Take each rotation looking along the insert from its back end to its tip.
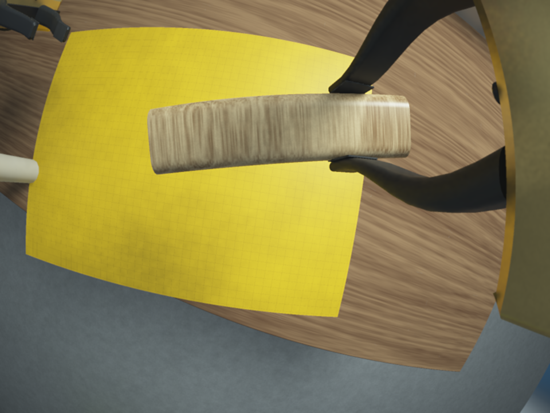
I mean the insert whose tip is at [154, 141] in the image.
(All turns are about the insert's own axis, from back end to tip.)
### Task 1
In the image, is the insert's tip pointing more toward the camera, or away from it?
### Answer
Away
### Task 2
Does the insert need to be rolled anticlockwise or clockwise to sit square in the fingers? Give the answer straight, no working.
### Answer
Clockwise
